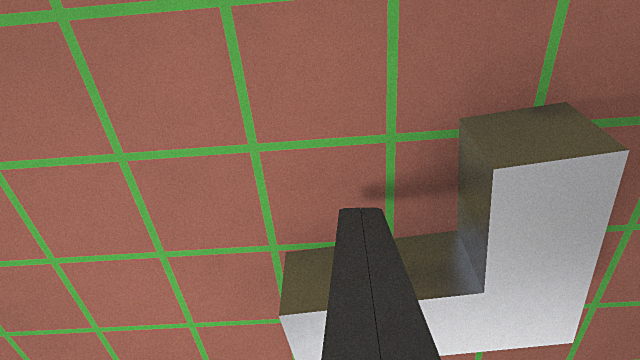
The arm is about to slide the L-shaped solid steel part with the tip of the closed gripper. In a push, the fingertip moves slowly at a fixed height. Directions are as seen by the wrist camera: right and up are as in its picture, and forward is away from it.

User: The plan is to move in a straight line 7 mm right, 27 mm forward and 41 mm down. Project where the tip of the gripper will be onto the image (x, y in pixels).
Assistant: (370, 314)

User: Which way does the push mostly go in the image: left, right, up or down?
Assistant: down

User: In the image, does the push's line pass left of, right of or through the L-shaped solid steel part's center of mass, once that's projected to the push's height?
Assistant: Left of it

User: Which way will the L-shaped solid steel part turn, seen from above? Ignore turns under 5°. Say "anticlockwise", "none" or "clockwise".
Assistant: anticlockwise

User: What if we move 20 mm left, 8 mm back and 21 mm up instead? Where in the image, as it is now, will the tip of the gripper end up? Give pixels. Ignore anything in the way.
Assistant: (295, 143)

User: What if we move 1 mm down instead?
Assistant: (359, 217)

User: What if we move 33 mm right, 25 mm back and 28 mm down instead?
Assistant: (504, 333)
